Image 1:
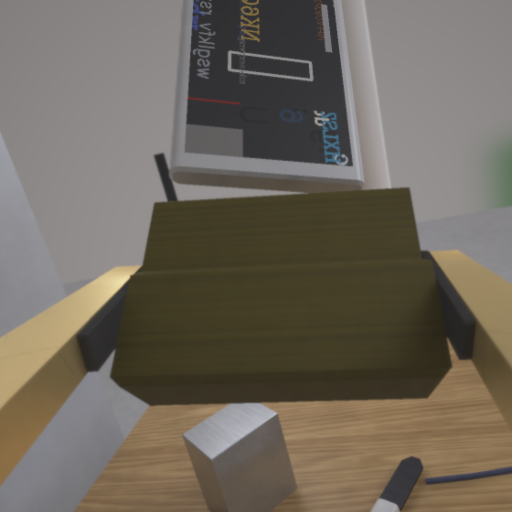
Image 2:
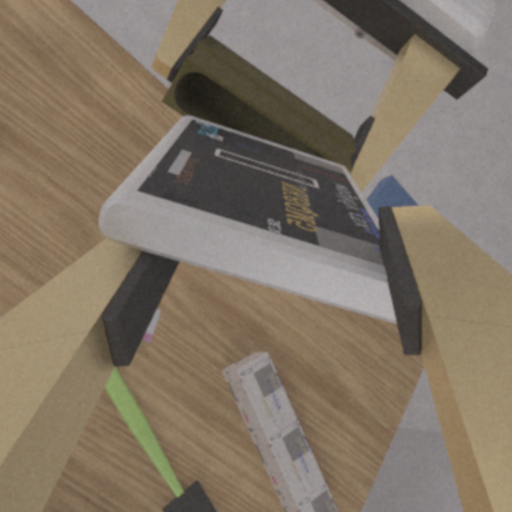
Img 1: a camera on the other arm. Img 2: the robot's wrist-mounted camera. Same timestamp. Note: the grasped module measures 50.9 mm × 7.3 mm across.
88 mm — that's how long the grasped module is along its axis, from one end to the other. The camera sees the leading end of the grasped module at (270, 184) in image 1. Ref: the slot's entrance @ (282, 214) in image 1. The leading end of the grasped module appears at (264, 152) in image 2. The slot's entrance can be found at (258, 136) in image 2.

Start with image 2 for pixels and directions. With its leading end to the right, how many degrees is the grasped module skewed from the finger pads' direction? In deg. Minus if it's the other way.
-5
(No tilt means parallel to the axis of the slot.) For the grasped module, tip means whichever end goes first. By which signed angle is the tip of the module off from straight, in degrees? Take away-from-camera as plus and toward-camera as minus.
+7°
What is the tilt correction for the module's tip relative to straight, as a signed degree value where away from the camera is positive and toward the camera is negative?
-7°
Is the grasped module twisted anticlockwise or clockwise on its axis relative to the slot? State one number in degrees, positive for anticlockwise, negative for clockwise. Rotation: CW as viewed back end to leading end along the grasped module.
16
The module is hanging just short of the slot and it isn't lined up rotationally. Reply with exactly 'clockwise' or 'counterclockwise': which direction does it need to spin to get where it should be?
clockwise
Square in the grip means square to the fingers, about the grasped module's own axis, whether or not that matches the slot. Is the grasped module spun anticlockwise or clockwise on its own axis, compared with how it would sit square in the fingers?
Clockwise
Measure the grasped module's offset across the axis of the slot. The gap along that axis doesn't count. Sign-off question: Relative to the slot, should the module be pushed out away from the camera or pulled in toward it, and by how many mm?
In toward the camera, 1.0 mm
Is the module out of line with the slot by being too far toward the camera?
No
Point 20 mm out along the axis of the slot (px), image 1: (283, 154)
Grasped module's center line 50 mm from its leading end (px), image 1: (266, 44)
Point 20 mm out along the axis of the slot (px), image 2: (251, 155)
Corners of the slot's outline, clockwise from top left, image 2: (189, 64), (345, 171), (321, 203), (167, 100)
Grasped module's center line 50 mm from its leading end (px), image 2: (265, 198)
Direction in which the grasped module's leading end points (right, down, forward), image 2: [-0.04, -0.33, 0.94]
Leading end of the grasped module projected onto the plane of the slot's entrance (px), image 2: (266, 143)
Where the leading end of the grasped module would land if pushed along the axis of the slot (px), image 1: (269, 215)
